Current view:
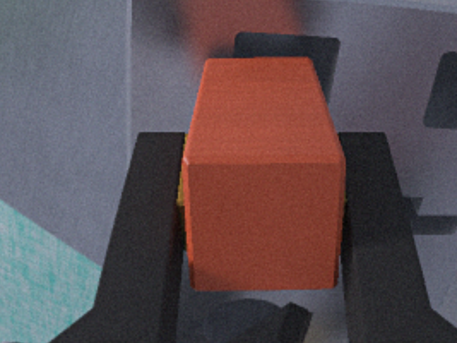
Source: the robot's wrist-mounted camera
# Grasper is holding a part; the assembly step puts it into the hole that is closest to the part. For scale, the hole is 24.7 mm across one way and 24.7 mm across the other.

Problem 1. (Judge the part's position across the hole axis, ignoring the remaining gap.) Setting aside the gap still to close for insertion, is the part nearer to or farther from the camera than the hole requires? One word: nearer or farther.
farther

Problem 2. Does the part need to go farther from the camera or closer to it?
Closer to the camera, by 2 mm.

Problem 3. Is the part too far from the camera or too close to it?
Too far from the camera, by 2 mm.

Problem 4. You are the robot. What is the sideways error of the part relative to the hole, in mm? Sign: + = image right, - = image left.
-7 mm

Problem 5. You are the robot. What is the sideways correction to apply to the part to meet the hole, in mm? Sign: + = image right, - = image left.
+7 mm

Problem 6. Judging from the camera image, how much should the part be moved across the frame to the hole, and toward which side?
7 mm toward the right

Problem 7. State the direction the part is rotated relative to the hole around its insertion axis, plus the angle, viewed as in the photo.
counterclockwise, 6°

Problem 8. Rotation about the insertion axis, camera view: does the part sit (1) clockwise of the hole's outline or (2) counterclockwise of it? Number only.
2

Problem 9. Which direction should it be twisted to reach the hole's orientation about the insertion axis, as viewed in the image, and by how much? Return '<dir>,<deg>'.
clockwise,6

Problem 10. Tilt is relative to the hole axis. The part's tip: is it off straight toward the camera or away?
Away, by 13°.

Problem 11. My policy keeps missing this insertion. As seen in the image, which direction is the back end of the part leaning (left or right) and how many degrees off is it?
Left, 2 degrees

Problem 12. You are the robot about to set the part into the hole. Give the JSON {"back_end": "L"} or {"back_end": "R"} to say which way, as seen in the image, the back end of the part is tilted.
{"back_end": "L"}
